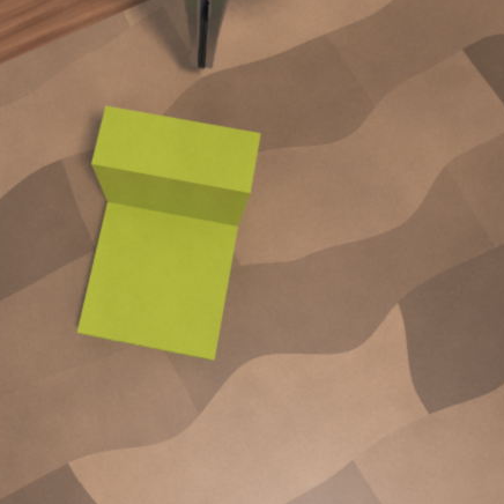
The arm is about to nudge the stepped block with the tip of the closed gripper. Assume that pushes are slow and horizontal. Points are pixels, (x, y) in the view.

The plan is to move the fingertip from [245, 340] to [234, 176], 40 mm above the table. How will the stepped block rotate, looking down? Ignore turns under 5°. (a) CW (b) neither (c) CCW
c
